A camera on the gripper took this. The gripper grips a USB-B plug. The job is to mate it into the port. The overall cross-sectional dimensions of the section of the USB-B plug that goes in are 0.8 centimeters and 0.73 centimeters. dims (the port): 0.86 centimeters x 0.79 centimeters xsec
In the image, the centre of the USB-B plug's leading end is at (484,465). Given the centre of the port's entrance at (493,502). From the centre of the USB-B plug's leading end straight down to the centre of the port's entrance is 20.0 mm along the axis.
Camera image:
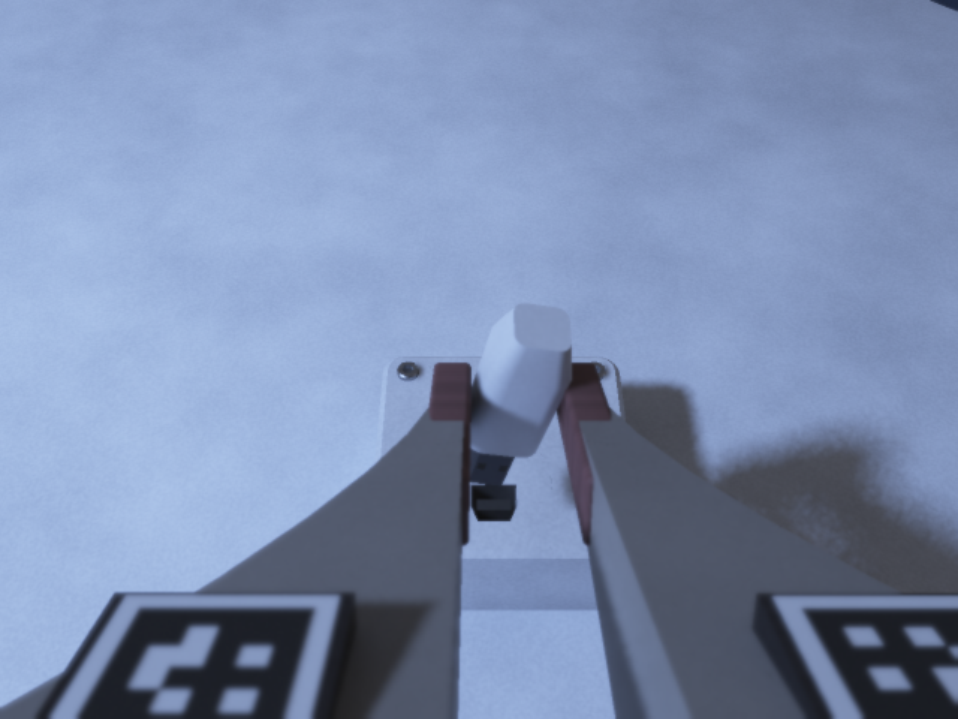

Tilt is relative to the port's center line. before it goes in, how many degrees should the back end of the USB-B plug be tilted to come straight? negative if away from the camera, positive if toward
-2°
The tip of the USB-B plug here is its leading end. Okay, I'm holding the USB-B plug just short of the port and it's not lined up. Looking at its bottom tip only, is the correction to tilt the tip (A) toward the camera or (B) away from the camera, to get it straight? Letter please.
A
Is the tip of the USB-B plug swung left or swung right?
It's swung left.
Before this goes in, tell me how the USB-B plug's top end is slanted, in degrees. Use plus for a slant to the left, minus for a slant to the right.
-12°
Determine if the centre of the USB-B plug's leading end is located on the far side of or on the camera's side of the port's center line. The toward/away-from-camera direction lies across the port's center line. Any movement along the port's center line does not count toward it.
Camera's side
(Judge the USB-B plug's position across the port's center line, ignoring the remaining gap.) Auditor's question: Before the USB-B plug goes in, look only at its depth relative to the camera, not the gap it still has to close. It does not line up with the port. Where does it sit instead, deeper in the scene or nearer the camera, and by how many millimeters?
Nearer the camera, 4.9 mm
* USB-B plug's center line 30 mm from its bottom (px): (529,357)
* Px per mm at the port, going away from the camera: 4.7
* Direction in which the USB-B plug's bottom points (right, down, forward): [-0.21, 0.60, 0.78]
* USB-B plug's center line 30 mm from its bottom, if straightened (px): (486,349)
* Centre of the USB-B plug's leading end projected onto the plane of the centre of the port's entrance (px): (483,525)
